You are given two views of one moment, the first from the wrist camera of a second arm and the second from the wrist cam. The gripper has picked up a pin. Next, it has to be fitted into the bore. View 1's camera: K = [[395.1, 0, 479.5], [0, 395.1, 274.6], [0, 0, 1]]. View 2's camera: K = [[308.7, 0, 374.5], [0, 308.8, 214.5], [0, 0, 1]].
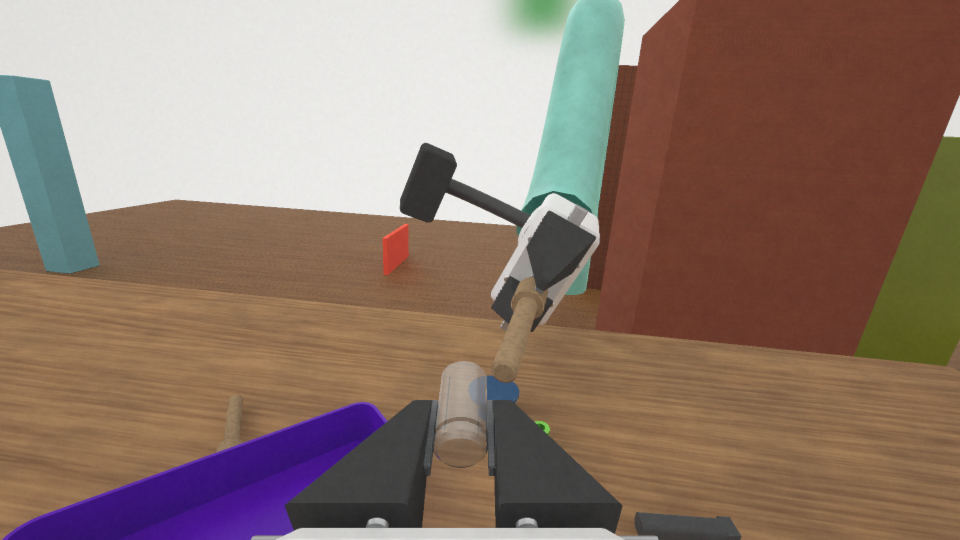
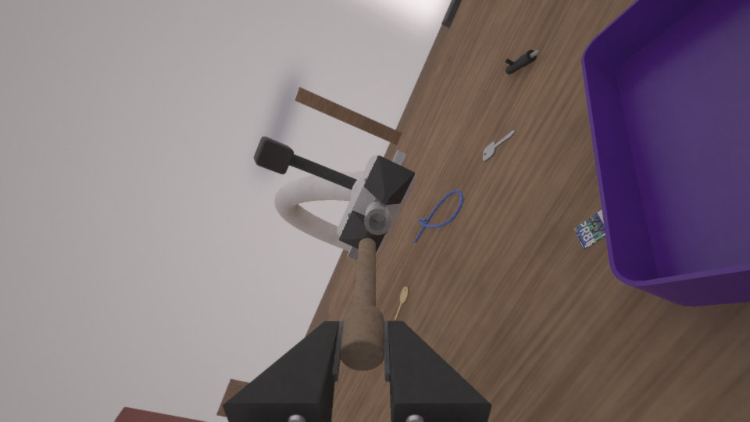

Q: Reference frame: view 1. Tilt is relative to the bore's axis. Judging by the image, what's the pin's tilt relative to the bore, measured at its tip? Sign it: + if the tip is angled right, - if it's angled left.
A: -14.7°
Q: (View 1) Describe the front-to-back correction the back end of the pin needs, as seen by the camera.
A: Leaning toward the camera
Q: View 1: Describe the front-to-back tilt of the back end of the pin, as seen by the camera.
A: Leaning away from the camera
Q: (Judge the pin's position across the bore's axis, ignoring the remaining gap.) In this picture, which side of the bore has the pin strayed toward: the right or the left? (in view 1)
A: It has strayed toward the right.
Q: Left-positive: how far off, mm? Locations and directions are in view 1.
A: -15.9 mm
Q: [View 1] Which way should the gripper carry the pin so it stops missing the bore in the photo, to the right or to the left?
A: It should carry it to the left.
